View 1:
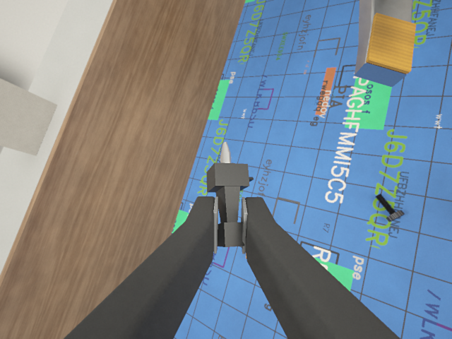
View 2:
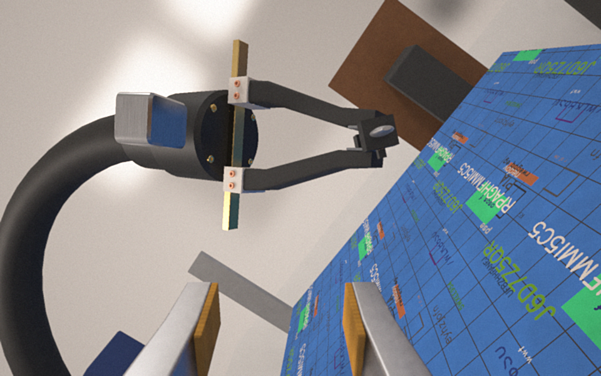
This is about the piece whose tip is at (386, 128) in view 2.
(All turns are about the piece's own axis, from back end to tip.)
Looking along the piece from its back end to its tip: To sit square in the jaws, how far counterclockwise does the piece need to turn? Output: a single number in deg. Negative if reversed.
16
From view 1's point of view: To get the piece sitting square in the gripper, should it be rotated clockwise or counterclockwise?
Counterclockwise
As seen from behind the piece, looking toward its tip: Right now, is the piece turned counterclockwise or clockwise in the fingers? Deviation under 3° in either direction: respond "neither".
Clockwise
